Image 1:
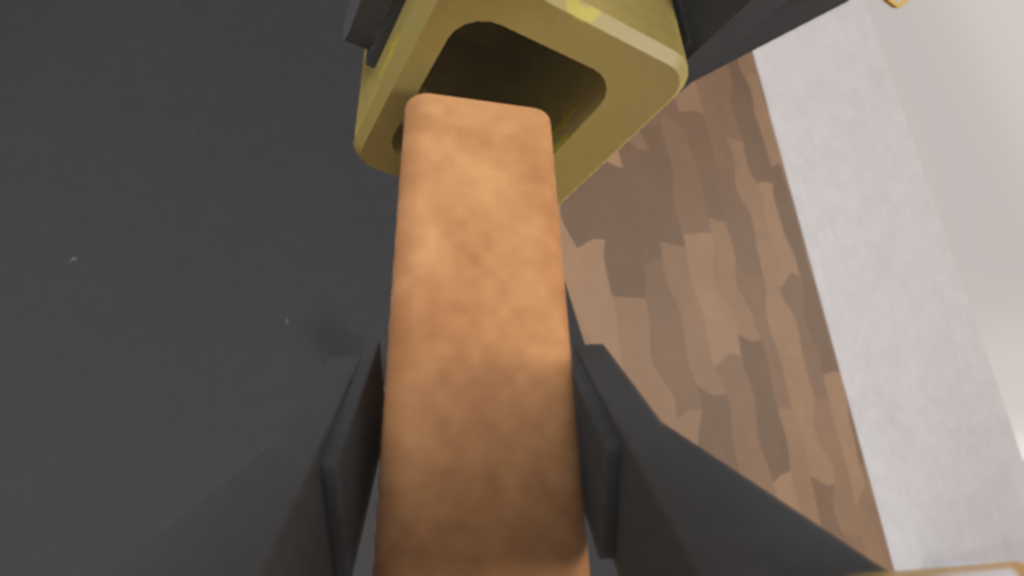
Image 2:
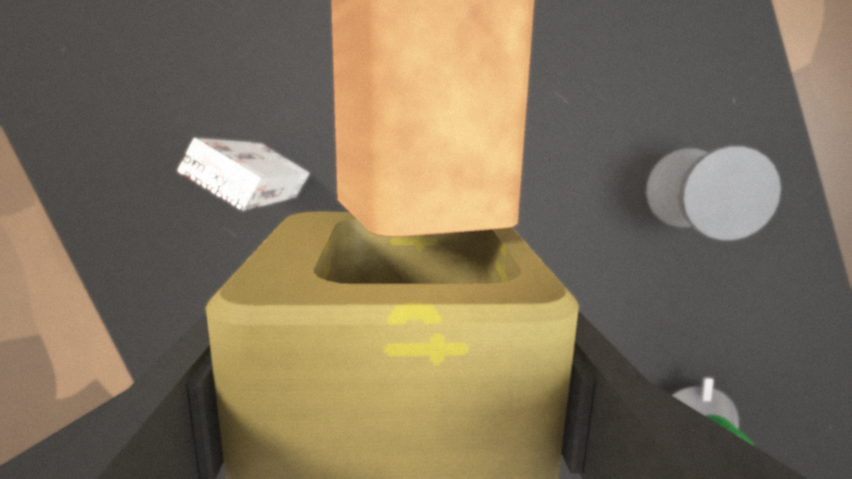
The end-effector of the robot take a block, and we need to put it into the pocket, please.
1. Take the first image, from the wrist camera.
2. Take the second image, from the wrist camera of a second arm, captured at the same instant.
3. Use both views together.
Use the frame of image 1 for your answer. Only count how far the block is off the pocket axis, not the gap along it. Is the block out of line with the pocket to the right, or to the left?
left

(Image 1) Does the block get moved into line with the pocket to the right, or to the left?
right

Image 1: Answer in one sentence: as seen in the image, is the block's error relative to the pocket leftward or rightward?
Its error is leftward.

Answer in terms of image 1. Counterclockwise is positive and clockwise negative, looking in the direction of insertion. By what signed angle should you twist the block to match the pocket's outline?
-18°

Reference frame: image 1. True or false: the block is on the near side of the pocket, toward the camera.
False

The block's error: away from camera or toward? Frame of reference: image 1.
Away from the camera.

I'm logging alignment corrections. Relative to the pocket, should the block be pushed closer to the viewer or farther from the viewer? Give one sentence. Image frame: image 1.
It should be pushed closer to the viewer.

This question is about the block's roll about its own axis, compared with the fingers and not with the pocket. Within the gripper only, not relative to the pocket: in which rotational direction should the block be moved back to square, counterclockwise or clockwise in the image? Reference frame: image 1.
Counterclockwise

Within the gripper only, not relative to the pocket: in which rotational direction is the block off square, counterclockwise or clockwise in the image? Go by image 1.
Clockwise
